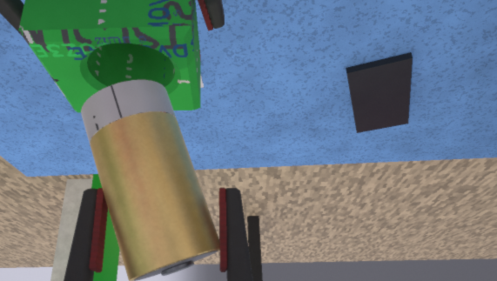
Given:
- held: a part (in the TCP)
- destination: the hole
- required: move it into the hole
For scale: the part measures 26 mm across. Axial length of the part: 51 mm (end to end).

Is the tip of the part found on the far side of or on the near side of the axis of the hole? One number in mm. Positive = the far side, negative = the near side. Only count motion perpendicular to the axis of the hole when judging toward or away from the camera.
-5.7

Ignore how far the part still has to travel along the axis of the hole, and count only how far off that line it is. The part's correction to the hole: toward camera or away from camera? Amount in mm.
Away from camera, 5.7 mm.

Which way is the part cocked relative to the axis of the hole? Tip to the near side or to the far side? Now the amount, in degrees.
Near side, 1°

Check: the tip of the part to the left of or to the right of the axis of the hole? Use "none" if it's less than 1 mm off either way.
Left

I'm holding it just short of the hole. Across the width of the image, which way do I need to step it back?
To the right.

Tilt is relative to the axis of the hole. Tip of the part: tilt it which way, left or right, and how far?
20° to the right

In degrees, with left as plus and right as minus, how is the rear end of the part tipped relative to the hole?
-20°
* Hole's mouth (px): [131, 75]
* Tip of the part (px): [124, 103]
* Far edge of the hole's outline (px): [129, 97]
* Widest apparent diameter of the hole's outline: 89 px
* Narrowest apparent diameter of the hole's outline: 49 px
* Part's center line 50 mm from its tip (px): [176, 265]
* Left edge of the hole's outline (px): [86, 69]
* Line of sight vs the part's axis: 63°
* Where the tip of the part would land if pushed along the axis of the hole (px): [128, 64]
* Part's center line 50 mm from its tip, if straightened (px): [109, 275]
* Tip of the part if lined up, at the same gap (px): [128, 112]
